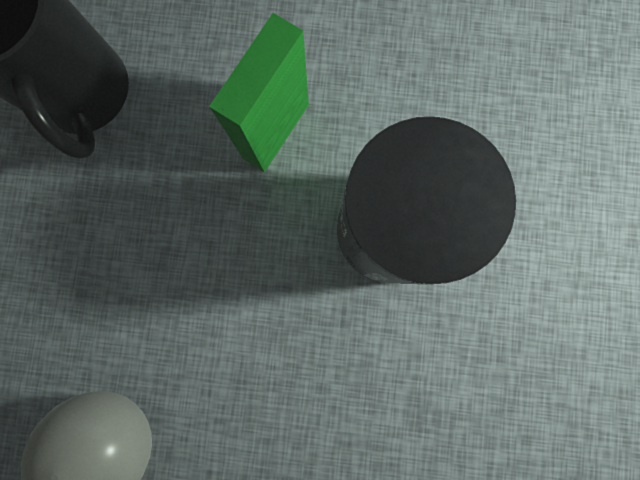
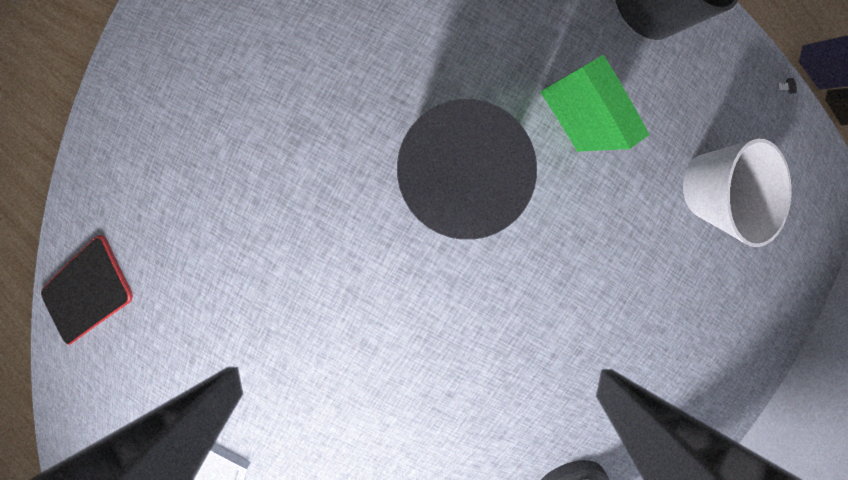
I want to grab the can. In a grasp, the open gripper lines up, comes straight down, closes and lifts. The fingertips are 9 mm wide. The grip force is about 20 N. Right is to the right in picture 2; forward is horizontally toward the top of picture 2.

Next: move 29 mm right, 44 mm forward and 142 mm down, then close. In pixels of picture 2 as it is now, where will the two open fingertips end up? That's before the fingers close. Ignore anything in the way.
(385, 187) and (551, 190)

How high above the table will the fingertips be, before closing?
84 mm

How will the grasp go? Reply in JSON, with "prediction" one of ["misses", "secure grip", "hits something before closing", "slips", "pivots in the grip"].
{"prediction": "secure grip"}

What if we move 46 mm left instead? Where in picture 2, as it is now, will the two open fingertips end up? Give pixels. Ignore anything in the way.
(120, 362) and (432, 393)

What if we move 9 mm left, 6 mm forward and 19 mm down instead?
(237, 333) and (551, 338)

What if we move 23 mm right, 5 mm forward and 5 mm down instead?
(323, 364) and (661, 352)

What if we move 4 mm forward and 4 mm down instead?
(243, 362) and (596, 364)

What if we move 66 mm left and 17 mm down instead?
(111, 336) and (365, 363)
